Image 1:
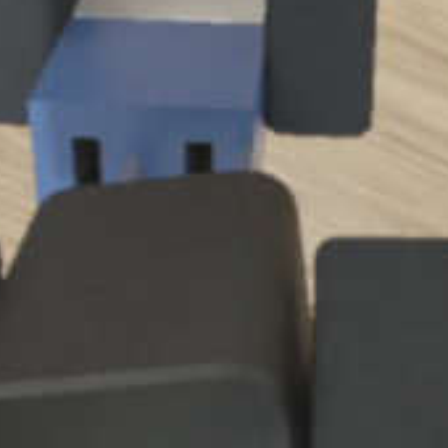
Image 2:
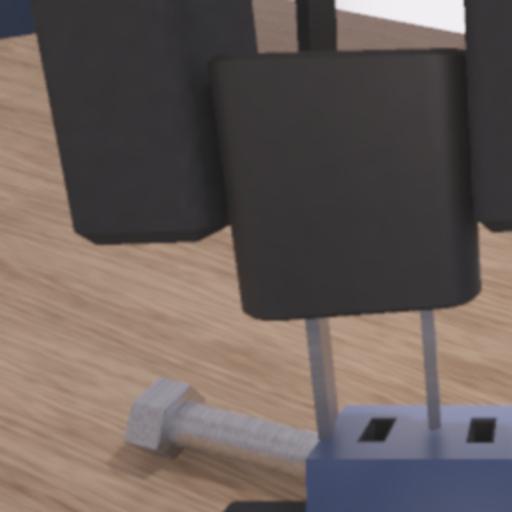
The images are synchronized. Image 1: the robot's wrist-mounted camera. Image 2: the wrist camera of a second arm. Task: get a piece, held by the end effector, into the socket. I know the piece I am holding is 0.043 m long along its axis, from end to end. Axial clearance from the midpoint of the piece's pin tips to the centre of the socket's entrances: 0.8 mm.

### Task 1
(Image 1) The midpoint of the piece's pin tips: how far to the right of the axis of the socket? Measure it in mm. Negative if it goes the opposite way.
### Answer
6
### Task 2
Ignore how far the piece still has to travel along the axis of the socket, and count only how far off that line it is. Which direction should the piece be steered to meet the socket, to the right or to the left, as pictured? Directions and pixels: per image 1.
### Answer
It should be steered to the left.
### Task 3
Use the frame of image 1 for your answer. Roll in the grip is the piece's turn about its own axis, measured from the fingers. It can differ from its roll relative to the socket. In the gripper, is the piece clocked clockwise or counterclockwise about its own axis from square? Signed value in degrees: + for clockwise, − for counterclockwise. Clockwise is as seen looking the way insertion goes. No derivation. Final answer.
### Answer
-7
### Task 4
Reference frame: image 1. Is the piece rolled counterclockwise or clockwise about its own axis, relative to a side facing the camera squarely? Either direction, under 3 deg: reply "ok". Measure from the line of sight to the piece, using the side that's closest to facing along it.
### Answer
Counterclockwise
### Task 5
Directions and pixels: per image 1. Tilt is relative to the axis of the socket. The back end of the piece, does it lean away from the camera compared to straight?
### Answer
No
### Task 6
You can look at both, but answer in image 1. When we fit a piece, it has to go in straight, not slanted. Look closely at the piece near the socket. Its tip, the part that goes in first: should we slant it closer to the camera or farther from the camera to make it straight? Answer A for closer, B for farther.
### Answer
A
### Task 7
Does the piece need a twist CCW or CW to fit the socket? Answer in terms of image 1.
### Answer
It needs a 7° twist CW.
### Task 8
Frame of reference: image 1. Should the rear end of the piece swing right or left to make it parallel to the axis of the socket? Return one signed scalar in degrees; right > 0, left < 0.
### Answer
0
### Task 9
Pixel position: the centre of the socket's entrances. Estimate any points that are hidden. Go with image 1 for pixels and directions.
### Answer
(143, 169)
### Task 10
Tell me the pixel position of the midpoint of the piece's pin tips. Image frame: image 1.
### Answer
(193, 176)
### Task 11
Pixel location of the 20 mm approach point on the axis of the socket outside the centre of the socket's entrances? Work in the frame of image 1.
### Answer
(102, 307)
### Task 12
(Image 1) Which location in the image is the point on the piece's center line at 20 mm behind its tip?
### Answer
(169, 292)
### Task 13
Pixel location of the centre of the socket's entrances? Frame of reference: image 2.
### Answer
(430, 429)
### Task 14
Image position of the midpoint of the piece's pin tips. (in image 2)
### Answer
(382, 423)
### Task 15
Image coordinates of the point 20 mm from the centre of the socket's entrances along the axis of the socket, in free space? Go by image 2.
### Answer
(428, 267)
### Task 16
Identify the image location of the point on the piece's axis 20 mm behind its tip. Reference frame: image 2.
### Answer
(368, 265)
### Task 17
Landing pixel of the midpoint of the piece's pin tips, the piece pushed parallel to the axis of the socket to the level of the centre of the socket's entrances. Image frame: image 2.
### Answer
(382, 429)
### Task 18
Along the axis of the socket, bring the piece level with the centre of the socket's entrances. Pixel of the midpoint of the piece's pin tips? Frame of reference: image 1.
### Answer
(194, 171)
